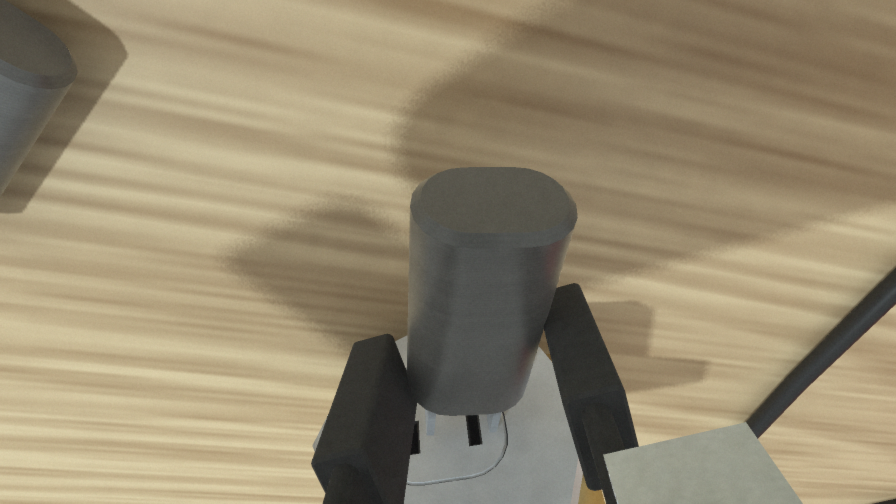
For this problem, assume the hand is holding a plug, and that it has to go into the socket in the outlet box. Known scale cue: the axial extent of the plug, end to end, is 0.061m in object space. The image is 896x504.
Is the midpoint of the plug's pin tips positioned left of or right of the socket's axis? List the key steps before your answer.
Tip at [460, 420], socket at [443, 433]
Gap along the axis ≈ 1.7 mm
Pushed straight in, it lands at [461, 424]
Its miss has a component of 19.2 px right
Scale that way ≈ 4.85 px/mm
Offset = 19.2 / 4.85 = 4.0 mm
Answer: right
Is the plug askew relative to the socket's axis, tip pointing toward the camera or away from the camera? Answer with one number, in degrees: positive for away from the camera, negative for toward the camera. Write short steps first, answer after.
Tip at [460, 420]
50 mm back along its center line: [486, 254]
If it were straight, that would be at [417, 241]
The difference has a component of 24.4 px toward the camera
At about 4.61 px/mm, that's 24.4 / 4.61 = 5.3 mm
Its rear end leans asin(5.3 / 50) = 6° that way, so its tip points away from the camera
Answer: +6
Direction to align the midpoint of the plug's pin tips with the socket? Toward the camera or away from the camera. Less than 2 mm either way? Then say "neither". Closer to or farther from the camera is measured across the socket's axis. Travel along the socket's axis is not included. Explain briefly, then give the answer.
Tip at [460, 420], socket at [443, 433]
Gap along the axis ≈ 1.7 mm
Pushed straight in, it lands at [461, 424]
Its miss has a component of 3.4 px away from the camera
Scale that way ≈ 4.31 px/mm
Offset = 3.4 / 4.31 = 0.8 mm
Answer: neither
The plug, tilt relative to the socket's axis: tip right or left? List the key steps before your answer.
Tip at [460, 420]
50 mm back along its center line: [486, 254]
If it were straight, that would be at [417, 241]
The difference has a component of 61.4 px right
At about 6.81 px/mm, that's 61.4 / 6.81 = 9.0 mm
Its rear end leans asin(9.0 / 50) = 10° that way, so its tip points left
Answer: left
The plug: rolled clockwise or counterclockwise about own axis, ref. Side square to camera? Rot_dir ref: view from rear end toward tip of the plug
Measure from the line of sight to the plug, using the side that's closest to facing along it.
counterclockwise
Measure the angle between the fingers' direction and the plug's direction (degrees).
65 degrees
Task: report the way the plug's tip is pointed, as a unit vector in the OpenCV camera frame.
[-0.06, 0.68, 0.73]
